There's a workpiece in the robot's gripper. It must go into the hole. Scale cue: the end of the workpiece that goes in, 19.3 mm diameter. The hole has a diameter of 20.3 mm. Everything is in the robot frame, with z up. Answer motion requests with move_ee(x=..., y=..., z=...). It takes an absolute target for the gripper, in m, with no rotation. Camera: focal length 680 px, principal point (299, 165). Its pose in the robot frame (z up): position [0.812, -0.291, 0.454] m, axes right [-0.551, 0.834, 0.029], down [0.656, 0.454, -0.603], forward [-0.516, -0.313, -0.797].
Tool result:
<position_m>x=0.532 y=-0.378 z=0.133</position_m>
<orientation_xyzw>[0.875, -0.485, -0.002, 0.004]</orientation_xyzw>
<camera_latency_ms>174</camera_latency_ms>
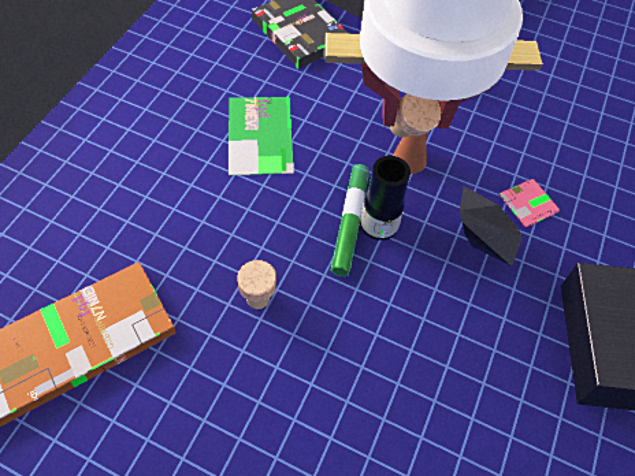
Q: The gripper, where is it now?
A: x=0.532 y=-0.378 z=0.133
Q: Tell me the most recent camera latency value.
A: 174 ms
